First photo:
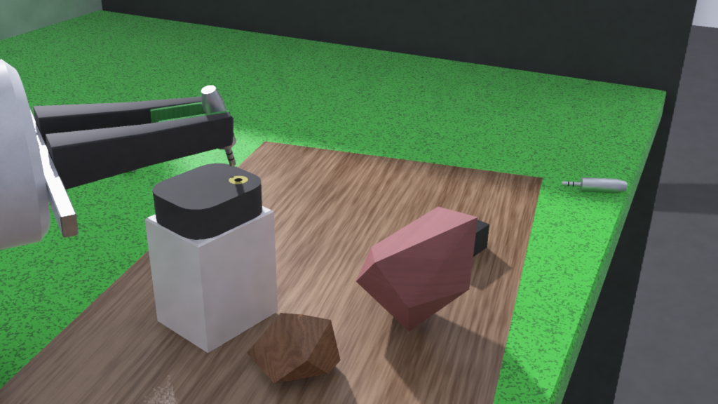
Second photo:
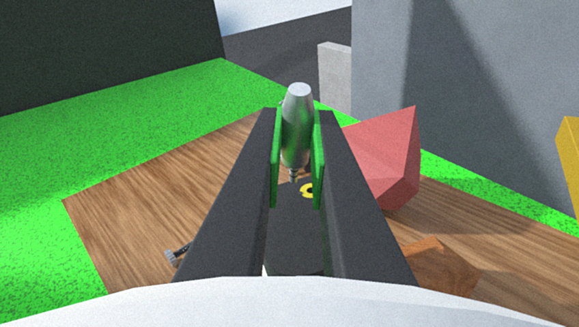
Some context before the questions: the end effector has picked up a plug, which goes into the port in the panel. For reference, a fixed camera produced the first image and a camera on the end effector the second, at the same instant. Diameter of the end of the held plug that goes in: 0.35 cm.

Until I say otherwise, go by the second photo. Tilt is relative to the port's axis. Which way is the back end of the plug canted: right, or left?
It's canted right.

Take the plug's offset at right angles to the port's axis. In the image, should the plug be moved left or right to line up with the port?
Right

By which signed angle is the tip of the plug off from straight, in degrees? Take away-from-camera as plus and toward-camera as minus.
+16°
